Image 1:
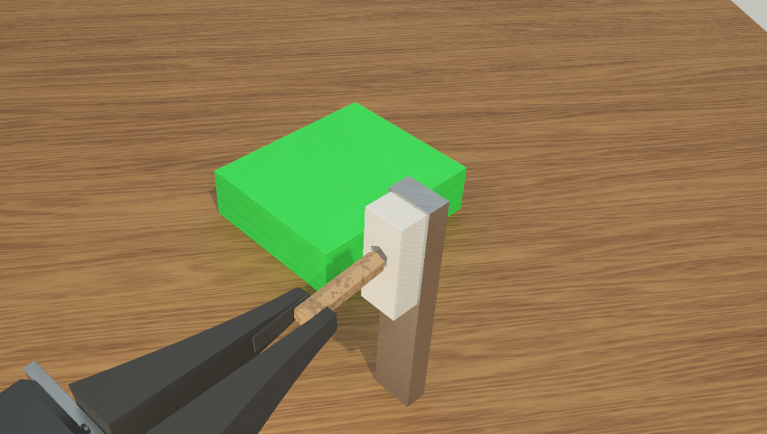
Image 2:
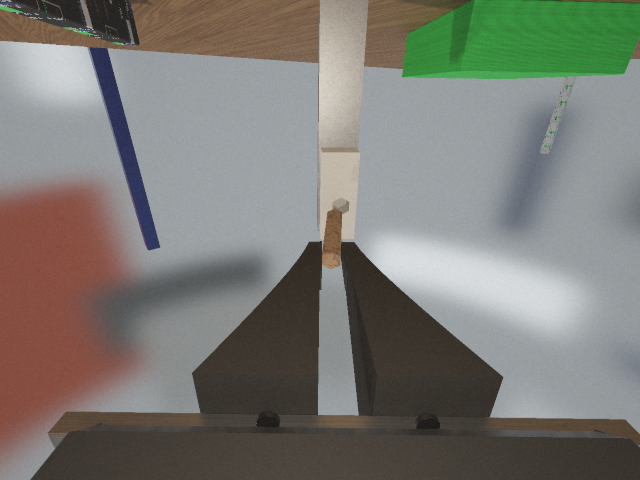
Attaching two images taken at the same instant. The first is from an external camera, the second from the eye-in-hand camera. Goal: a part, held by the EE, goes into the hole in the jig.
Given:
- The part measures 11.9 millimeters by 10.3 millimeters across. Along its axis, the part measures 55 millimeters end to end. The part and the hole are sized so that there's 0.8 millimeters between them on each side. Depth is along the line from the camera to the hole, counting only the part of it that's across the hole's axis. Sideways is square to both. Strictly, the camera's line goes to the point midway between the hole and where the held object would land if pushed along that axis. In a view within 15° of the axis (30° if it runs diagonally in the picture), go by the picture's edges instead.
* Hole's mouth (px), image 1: [378, 256]
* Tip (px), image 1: [375, 261]
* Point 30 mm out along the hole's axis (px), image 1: [335, 284]
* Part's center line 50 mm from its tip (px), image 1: [309, 313]
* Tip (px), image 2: [334, 216]
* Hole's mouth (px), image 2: [340, 206]
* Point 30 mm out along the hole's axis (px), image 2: [346, 223]
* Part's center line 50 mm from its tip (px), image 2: [331, 255]
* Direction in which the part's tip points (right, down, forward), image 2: [0.08, -0.51, 0.86]
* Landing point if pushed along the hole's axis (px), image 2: [333, 212]
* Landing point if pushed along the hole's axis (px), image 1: [385, 255]
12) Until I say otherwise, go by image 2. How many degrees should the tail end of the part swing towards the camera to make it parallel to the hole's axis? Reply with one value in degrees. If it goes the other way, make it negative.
1.4
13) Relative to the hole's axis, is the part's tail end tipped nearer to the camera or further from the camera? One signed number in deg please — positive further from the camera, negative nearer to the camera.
1.4
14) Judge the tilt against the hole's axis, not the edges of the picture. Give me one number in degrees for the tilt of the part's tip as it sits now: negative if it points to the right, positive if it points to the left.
-7.8°
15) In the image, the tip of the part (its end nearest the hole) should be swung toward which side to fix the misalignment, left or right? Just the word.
left
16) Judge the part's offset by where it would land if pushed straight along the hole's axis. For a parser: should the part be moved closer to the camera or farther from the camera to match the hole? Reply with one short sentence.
It should be moved closer to the camera.
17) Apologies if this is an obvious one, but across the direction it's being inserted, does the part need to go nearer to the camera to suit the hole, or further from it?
nearer
